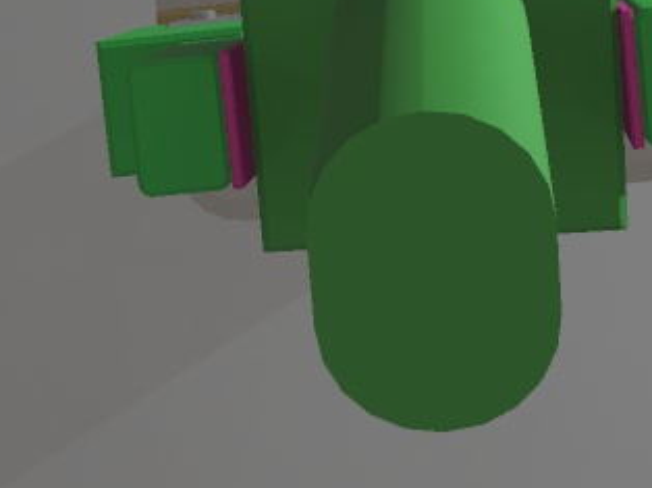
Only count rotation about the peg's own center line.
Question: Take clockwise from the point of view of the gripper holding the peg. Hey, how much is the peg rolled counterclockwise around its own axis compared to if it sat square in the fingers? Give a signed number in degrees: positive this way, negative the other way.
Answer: 2
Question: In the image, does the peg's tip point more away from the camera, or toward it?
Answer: toward
